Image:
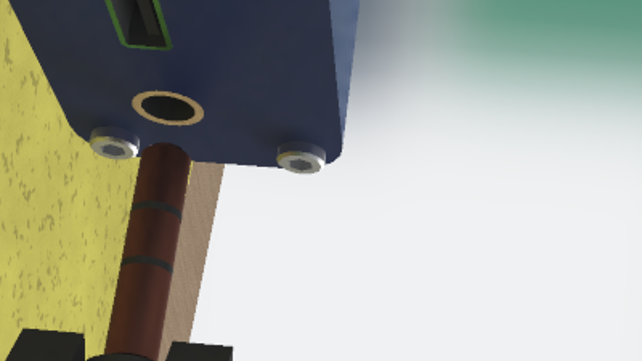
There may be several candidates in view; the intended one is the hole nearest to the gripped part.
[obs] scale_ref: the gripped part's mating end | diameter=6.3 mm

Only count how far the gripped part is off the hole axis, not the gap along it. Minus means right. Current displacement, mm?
-0.9 mm
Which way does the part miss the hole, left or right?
right
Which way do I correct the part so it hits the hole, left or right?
left
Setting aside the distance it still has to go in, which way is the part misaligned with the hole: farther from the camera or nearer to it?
Farther
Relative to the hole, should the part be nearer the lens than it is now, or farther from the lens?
Nearer
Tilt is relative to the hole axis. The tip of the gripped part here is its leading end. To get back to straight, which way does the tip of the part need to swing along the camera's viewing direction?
Toward the camera
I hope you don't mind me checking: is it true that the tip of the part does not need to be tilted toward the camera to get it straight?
No
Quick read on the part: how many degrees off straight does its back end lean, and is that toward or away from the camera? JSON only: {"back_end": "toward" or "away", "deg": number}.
{"back_end": "toward", "deg": 4}
